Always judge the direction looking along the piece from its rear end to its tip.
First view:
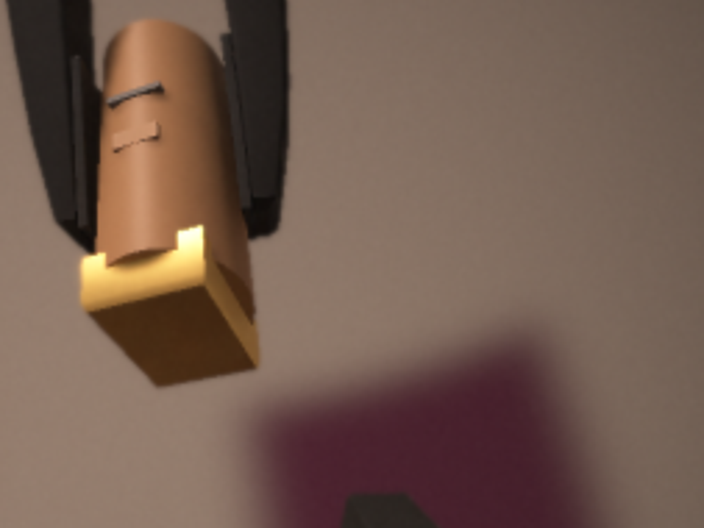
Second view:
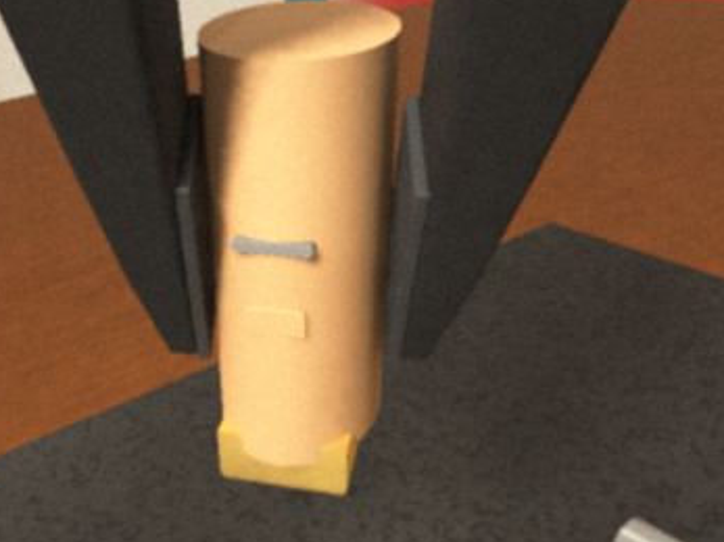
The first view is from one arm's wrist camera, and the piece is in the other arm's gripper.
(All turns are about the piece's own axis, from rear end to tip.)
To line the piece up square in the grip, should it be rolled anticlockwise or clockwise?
Anticlockwise
